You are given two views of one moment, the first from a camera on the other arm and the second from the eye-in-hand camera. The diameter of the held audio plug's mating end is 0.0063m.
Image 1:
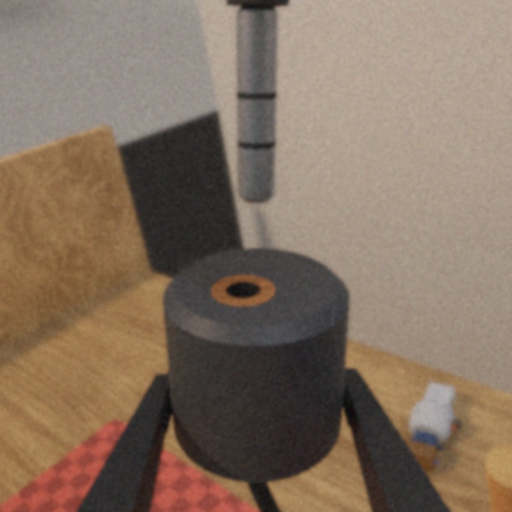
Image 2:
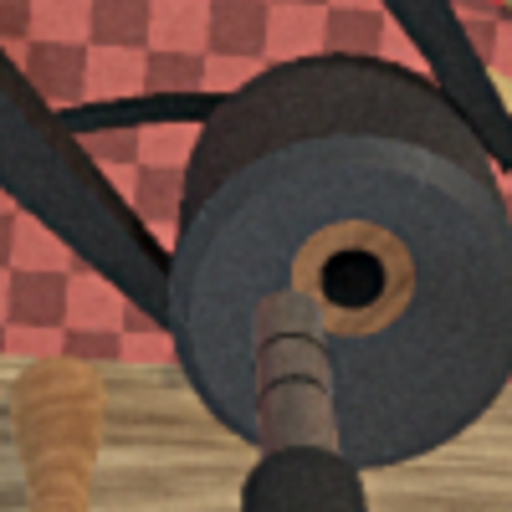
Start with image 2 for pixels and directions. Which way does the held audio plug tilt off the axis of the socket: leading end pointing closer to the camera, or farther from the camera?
Closer

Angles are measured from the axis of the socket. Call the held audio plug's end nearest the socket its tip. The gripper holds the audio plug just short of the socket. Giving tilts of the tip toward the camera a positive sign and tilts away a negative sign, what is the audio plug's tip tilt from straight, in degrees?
+4°

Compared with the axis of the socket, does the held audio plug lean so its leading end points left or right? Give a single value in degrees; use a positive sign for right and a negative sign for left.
-1

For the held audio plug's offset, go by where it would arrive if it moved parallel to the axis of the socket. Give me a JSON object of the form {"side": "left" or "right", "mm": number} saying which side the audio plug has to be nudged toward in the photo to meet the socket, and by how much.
{"side": "right", "mm": 6.6}

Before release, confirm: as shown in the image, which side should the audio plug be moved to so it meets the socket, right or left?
Right

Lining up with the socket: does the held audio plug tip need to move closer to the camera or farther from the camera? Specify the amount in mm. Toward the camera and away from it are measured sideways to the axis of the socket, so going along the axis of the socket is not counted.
5.7 mm farther

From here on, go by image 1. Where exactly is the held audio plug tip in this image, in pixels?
(256, 199)

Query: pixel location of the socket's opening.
(243, 289)

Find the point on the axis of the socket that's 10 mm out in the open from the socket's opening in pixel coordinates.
(242, 243)

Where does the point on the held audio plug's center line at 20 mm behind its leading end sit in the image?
(257, 74)

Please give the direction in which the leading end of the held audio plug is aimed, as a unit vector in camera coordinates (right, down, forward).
[-0.01, 0.95, 0.32]

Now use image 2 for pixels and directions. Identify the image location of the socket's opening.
(352, 278)

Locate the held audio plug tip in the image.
(287, 316)

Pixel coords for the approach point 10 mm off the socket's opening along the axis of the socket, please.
(357, 318)

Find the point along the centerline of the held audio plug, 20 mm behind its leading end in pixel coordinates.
(296, 431)

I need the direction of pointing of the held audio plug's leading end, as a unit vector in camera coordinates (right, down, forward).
[-0.05, -0.35, 0.93]

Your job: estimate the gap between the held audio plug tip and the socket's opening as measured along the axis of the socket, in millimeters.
21.5

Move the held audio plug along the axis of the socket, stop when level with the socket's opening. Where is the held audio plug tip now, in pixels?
(284, 231)

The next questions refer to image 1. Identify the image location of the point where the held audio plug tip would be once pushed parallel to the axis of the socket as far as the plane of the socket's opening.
(257, 311)

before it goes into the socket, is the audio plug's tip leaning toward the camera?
yes

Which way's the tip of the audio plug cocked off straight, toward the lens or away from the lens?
Toward
